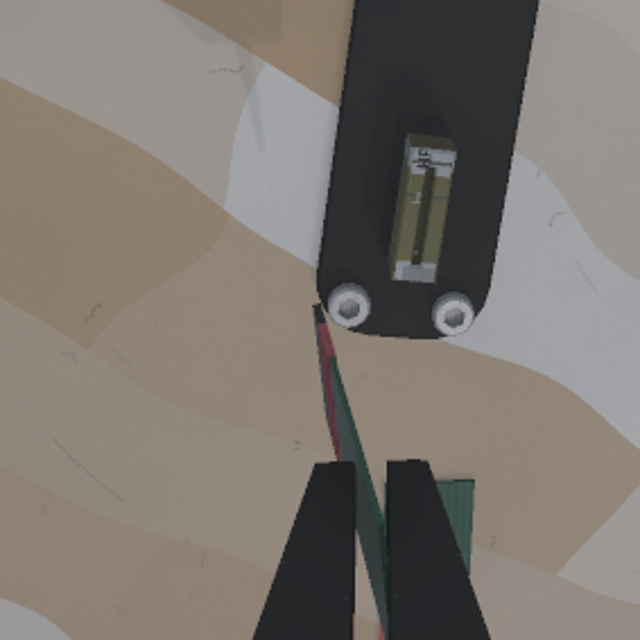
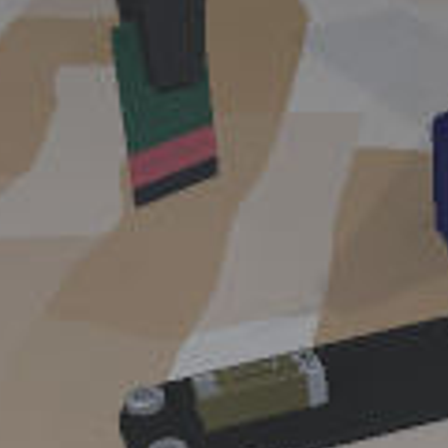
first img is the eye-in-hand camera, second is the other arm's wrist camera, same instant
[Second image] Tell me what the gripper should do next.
Tilt the gripped strip's rear end 9.8° away from the camera, pivoting on its tip. Turn it 13.7° clockwise, as seen from its rear end. Move the gripped strip 0.0095 m right and 0.0121 m towards the camera. Then slide it straight in.
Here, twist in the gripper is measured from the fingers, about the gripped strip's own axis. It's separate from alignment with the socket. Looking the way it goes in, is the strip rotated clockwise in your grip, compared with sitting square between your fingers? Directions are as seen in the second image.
No
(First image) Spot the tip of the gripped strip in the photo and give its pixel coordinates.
[323, 361]
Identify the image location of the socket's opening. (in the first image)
[423, 217]
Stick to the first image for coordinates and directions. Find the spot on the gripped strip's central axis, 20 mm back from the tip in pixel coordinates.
[357, 486]
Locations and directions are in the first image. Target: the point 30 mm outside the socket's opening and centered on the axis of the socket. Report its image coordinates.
[452, 322]
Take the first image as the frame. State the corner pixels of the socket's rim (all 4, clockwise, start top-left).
[426, 167], [436, 167], [420, 266], [411, 265]
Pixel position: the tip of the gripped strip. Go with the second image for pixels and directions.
[177, 190]
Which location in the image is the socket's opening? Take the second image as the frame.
[258, 372]
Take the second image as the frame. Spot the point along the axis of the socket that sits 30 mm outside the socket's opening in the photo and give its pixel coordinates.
[240, 209]
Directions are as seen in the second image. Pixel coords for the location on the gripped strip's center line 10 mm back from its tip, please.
[170, 139]
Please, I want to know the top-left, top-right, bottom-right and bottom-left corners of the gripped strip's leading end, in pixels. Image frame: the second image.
[134, 205], [216, 172], [219, 175], [137, 208]
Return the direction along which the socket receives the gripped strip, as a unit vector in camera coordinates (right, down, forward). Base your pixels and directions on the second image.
[0.02, 0.79, 0.61]
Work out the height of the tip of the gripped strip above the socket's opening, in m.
0.0282
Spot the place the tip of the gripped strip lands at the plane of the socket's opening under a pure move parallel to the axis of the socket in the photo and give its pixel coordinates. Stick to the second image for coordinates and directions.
[196, 339]
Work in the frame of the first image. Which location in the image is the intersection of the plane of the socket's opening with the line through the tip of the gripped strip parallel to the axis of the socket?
[323, 252]
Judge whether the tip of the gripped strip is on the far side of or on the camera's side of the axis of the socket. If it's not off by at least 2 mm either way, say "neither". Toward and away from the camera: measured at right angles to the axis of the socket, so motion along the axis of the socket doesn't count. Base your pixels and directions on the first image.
Far side
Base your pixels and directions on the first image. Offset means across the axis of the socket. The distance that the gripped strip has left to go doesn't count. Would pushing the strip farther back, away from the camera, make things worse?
Yes
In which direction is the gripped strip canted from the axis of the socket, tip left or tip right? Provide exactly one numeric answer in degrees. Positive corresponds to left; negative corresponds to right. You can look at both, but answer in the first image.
8.8
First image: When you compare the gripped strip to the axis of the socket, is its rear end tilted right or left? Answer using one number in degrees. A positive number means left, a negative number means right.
-8.8
